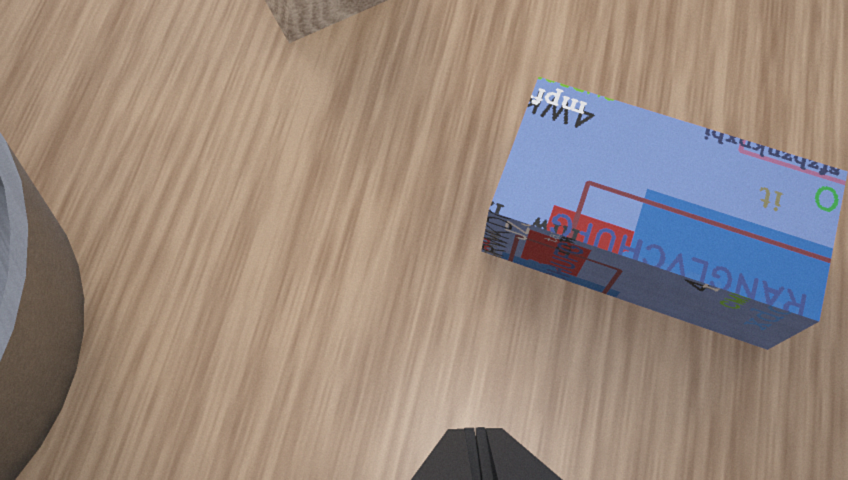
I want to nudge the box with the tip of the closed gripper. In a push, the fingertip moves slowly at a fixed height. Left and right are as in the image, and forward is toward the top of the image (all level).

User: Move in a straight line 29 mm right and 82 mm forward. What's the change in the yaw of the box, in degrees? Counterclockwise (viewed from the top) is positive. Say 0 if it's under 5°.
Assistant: -48
